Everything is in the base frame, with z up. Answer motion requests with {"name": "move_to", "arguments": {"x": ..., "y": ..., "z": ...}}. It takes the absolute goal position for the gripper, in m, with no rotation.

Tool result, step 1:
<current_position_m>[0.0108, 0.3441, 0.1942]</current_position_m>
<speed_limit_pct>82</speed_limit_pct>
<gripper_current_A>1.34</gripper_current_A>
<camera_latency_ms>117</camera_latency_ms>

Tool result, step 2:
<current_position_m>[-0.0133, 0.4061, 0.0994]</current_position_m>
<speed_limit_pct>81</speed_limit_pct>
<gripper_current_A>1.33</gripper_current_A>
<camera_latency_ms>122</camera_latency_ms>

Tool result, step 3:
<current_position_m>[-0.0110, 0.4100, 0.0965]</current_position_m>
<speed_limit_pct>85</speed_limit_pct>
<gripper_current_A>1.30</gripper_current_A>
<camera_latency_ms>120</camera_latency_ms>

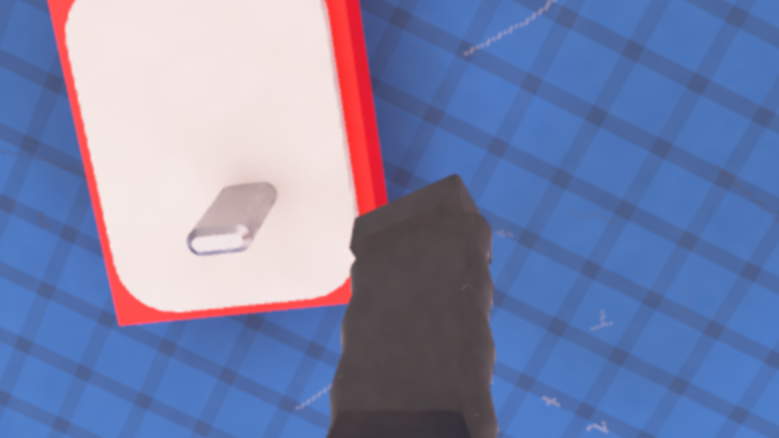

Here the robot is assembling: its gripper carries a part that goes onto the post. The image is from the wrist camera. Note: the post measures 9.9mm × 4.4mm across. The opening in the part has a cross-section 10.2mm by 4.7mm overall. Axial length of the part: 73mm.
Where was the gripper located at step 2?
[-0.0133, 0.4061, 0.0994]
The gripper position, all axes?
[-0.0110, 0.4100, 0.0965]
